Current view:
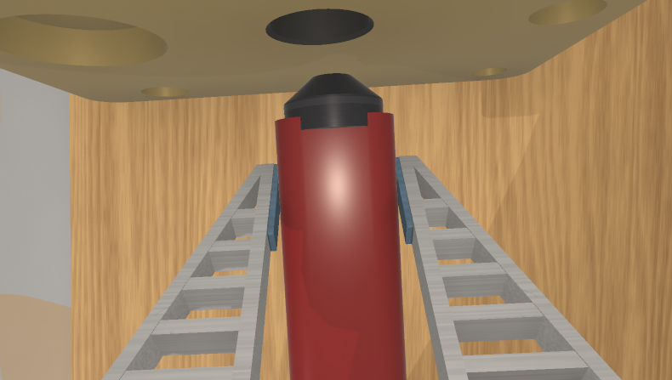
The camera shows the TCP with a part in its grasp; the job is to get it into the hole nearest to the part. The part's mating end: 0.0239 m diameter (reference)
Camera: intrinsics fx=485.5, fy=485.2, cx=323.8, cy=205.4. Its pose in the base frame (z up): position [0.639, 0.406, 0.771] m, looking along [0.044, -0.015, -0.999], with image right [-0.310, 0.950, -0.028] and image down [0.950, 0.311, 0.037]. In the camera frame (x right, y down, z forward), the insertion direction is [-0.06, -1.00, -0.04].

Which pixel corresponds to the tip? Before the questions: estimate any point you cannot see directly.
(331, 78)
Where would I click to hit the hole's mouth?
(319, 28)
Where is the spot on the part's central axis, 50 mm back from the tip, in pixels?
(342, 282)
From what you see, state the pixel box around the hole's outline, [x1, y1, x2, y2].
[269, 10, 369, 43]
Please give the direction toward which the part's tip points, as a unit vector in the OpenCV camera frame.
[-0.06, -1.00, -0.04]
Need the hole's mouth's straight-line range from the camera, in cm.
12.4 cm
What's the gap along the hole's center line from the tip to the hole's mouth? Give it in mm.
11.9 mm
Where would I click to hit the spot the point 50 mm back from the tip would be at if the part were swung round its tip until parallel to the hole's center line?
(342, 283)
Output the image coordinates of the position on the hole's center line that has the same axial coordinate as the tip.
(322, 78)
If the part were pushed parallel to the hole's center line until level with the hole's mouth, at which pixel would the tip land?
(329, 28)
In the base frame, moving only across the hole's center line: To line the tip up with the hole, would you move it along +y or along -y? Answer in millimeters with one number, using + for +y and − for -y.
-2.1
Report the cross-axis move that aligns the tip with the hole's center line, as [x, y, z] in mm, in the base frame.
[0.8, -2.1, 0.1]
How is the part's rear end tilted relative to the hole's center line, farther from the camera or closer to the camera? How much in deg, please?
0°
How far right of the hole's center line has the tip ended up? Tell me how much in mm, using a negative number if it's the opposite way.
2.2
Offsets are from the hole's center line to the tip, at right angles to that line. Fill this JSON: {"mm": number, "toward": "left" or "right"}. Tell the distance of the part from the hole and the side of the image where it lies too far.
{"mm": 2.2, "toward": "right"}
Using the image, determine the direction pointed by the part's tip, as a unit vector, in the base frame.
[-0.93, -0.36, 0.01]
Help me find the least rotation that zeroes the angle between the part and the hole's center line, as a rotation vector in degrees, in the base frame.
[0, 0, 0]
